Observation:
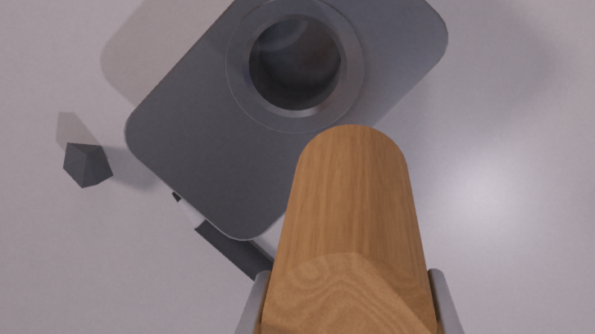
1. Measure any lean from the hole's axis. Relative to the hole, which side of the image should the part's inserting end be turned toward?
Left

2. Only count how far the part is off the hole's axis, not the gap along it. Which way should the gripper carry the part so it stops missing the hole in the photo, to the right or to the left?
It should carry it to the left.

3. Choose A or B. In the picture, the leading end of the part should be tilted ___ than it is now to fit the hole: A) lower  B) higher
A

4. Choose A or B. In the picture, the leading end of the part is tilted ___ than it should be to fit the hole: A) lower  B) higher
B

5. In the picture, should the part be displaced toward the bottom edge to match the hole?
No
